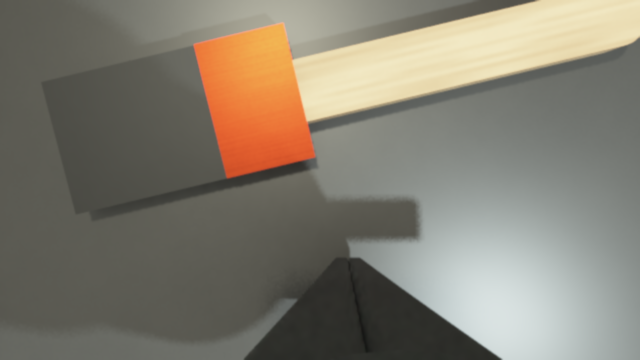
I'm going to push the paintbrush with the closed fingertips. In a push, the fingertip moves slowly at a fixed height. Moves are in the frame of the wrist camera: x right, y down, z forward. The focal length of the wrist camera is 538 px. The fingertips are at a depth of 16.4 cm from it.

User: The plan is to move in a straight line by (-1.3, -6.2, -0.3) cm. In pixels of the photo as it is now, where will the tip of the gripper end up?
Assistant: (305, 78)

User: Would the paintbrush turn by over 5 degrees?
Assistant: No.

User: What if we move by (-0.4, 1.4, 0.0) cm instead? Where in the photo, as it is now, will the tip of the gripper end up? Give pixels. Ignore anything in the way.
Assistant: (333, 328)
